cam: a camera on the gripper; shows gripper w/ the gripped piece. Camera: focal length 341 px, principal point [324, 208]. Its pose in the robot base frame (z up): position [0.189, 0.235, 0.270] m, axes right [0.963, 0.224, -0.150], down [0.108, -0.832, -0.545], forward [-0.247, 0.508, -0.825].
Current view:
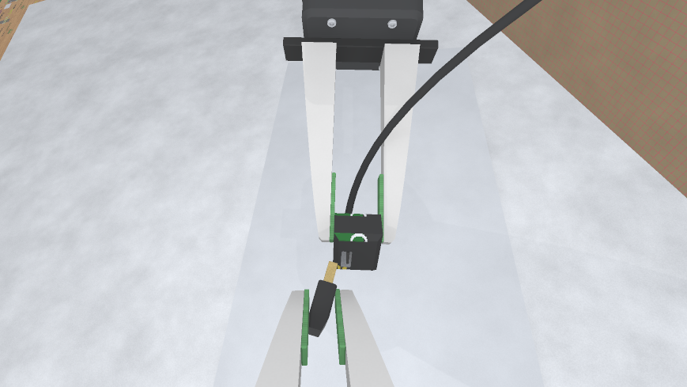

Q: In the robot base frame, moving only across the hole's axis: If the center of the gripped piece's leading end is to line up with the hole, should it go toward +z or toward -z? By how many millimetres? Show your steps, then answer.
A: Move to the right ≈ 7.2 mm, along [0.97, 0.19, -0.12]
Move further from the camera ≈ 0.0 mm, along [-0.07, -0.24, -0.97]
z: 7.2 × -0.12 + 0.0 × -0.97 = -0.9 mm
=> -z, 0.9 mm
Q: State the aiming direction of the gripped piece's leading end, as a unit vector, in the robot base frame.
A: [0.02, 1.00, -0.09]
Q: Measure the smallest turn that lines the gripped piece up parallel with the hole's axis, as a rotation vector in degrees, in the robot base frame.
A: [-8, 1, 13]
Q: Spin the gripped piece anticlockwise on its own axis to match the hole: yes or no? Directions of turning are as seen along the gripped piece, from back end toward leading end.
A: Yes
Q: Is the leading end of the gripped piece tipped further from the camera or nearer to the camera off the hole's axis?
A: Nearer
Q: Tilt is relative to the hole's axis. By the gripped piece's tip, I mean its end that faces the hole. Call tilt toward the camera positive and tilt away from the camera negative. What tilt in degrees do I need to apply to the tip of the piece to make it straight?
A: -9°
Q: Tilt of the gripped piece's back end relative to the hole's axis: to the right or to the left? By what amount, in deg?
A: Left, 12°
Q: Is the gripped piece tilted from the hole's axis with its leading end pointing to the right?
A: Yes
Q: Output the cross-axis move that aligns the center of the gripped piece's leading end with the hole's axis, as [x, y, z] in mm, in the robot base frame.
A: [7.1, 1.4, -0.9]
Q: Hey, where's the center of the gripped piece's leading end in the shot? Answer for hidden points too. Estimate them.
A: [331, 267]
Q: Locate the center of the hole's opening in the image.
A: [346, 259]
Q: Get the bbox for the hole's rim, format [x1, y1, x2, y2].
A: [340, 251, 352, 267]
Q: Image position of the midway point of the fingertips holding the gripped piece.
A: [322, 296]
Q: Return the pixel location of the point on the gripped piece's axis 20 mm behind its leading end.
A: [321, 304]
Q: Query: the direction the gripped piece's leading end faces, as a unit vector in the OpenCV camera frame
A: [0.25, -0.78, 0.58]
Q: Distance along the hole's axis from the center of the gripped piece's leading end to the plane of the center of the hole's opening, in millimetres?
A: 5.1 mm
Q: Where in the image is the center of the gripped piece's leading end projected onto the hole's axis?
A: [346, 267]
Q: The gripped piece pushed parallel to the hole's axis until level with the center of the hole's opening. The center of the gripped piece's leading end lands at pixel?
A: [332, 259]
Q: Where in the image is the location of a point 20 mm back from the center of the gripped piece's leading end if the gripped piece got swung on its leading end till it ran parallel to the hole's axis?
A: [330, 302]
